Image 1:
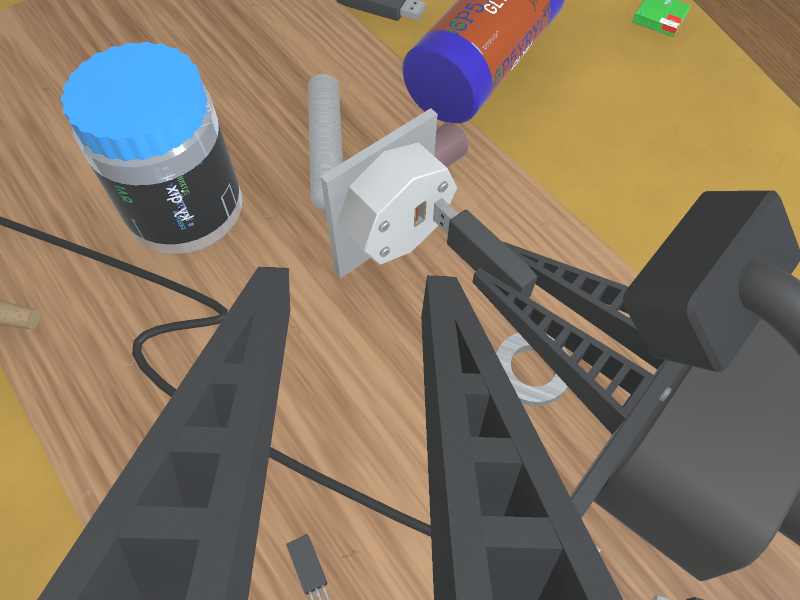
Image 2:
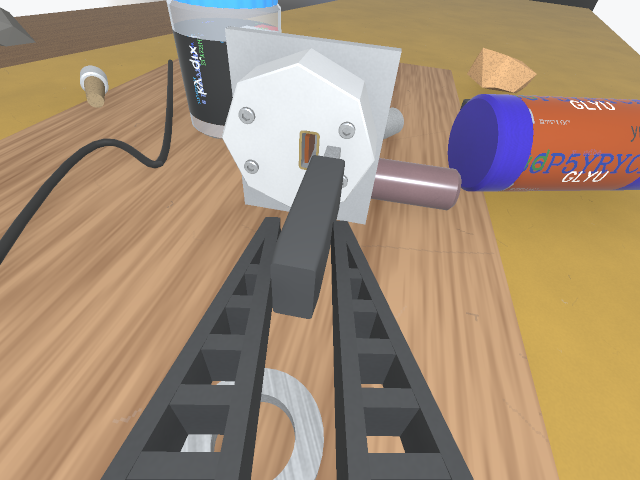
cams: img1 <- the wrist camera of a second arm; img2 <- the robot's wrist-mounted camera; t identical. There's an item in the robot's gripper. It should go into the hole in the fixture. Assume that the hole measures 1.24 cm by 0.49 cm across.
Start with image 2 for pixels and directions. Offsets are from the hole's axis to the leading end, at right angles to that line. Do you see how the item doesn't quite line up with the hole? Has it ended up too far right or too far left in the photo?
It's ended up too far right.
